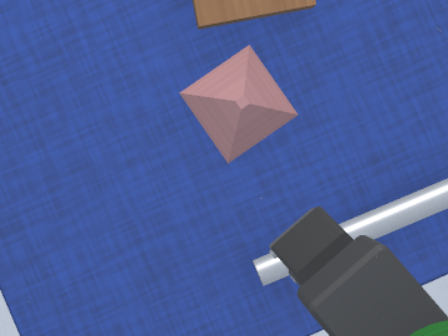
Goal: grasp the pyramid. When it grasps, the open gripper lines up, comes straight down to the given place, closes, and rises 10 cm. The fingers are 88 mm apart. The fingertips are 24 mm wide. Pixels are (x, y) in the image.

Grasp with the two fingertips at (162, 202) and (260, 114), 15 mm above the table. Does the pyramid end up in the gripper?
No
